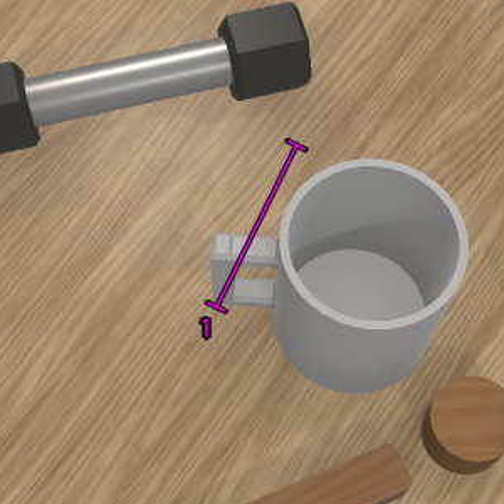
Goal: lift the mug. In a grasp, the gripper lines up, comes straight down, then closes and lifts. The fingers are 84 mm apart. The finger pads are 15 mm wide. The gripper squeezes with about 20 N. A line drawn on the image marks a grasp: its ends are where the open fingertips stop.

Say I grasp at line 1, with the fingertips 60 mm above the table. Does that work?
Yes
